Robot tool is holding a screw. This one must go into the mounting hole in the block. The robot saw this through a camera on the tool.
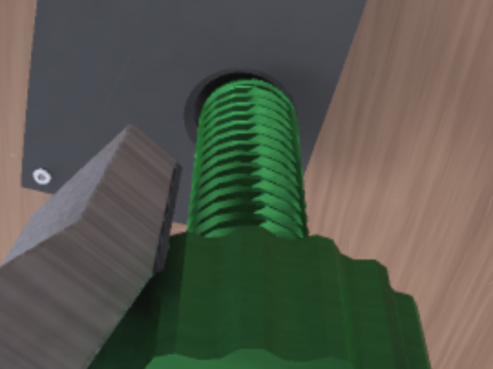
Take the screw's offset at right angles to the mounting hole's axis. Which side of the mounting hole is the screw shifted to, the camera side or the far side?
The camera side, 5.2 mm.
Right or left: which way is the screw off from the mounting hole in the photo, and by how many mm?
Right, 1.6 mm
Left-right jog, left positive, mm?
1.6 mm
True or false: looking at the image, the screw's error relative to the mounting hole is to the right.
True
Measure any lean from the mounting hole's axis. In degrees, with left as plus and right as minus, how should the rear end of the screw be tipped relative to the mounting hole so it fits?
+1.7°
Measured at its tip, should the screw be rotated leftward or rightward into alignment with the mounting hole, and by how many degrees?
Rightward, 1.7°
